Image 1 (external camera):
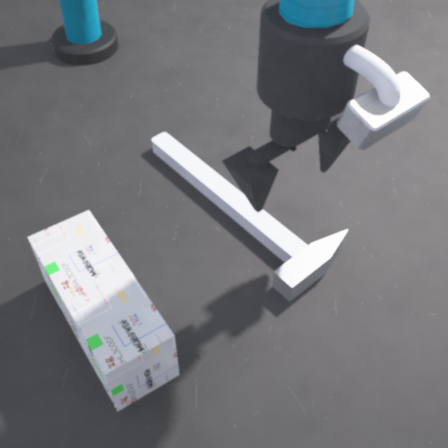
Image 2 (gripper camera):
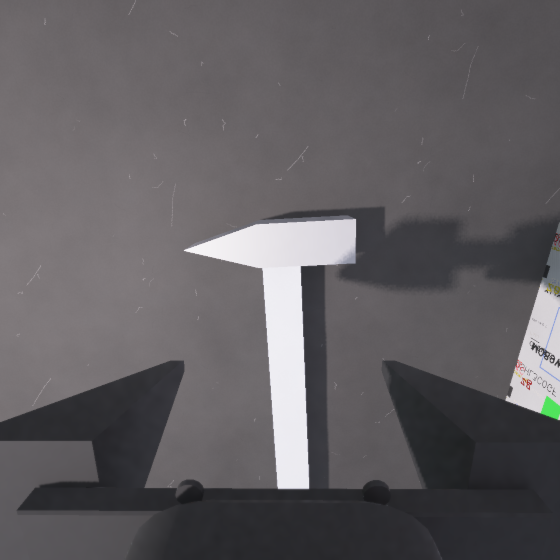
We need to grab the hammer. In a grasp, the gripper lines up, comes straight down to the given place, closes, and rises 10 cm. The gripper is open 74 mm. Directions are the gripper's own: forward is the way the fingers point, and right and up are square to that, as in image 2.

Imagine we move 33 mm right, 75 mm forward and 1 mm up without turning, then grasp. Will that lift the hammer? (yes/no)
no

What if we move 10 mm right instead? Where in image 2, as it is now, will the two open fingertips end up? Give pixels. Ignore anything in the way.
(210, 365) and (407, 365)
